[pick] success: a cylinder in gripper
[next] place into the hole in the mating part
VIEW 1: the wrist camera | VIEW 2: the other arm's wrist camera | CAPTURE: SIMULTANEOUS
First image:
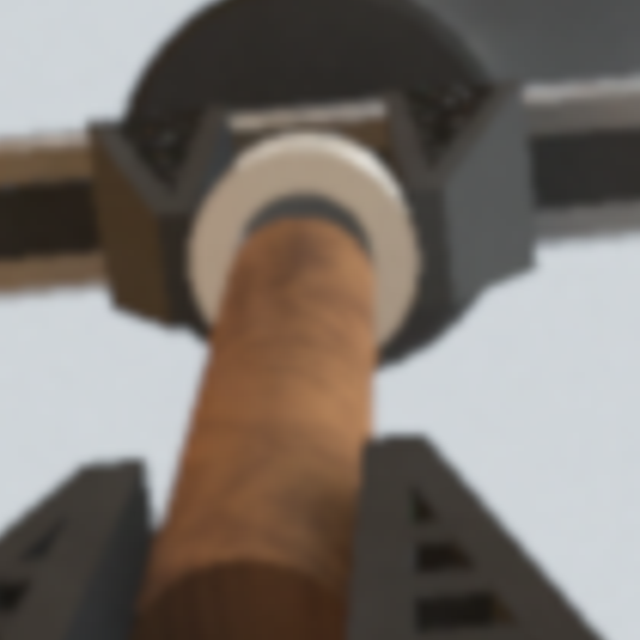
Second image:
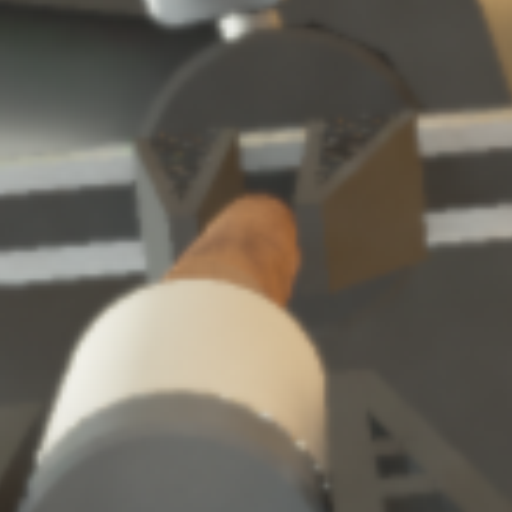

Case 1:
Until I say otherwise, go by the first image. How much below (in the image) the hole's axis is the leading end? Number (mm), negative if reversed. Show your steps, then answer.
Leading end at [300, 292], hole at [304, 262]
Gap along the axis ≈ 27.6 mm
Pushed straight in, it lands at [304, 264]
Its miss has a component of 2.2 px toward the bottom of the picture
Scale that way ≈ 8.74 px/mm
Offset = 2.2 / 8.74 = 0.3 mm
Answer: 0.3
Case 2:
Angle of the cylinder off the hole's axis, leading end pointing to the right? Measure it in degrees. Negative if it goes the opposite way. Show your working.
Leading end at [300, 292]
50 mm back along its center line: [279, 450]
If it were straight, that would be at [291, 365]
The difference has a component of 14.0 px to the left
At about 12.51 px/mm, that's 14.0 / 12.51 = 1.1 mm
Its tail end leans asin(1.1 / 50) = 1° that way, so its leading end points to the right
Answer: 1
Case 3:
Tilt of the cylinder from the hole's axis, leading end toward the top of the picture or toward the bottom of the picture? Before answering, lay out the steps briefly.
Leading end at [300, 292]
50 mm back along its center line: [279, 450]
If it were straight, that would be at [291, 365]
The difference has a component of 85.8 px toward the bottom of the picture
At about 12.3 px/mm, that's 85.8 / 12.3 = 7.0 mm
Its tail end leans asin(7.0 / 50) = 8° that way, so its leading end points toward the top of the picture
Answer: Up
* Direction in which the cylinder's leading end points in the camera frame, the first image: [-0.06, -0.37, 0.93]
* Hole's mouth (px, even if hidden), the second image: [198, 405]
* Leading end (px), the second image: [209, 327]
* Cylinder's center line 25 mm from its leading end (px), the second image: [226, 297]
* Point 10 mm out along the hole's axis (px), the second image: [202, 373]
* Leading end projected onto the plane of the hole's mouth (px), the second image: [198, 407]
